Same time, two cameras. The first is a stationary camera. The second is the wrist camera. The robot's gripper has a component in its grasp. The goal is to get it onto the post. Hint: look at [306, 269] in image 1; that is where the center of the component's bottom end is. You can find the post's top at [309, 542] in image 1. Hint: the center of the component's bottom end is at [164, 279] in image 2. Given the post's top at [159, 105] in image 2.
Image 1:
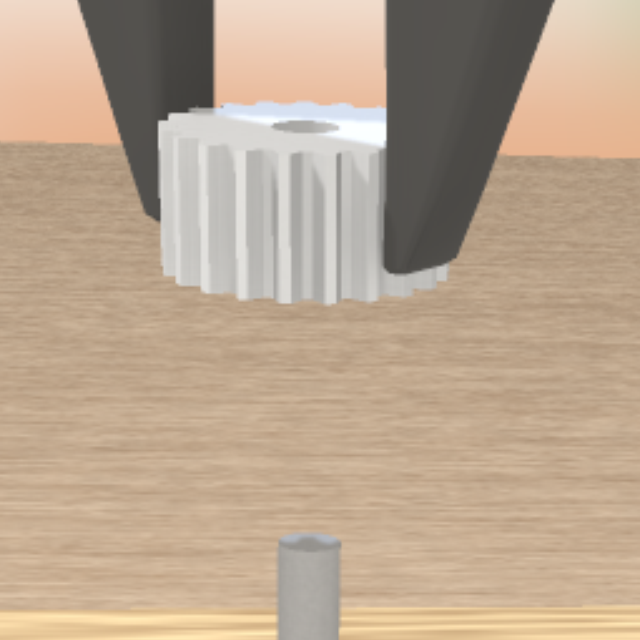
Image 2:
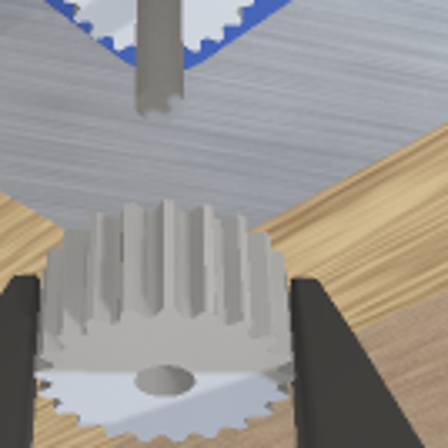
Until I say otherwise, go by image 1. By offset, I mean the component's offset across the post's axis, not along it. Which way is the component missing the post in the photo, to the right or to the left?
It's missing it to the left.
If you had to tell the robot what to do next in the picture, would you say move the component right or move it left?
I'd say move it right.
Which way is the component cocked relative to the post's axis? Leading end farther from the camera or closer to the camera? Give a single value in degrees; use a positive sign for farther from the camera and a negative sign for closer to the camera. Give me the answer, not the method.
1
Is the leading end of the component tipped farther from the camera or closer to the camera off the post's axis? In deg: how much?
farther, 1°
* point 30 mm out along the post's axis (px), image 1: [312, 288]
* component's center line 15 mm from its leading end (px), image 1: [305, 135]
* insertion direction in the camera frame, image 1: [-0.06, 0.92, 0.38]
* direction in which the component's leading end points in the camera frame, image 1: [-0.05, 0.92, 0.40]
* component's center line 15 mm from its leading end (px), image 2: [164, 375]
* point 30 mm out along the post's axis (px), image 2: [160, 268]
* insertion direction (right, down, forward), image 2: [0.00, -0.84, 0.54]
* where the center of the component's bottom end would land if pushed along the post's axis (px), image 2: [163, 103]
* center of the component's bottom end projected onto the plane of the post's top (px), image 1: [303, 541]
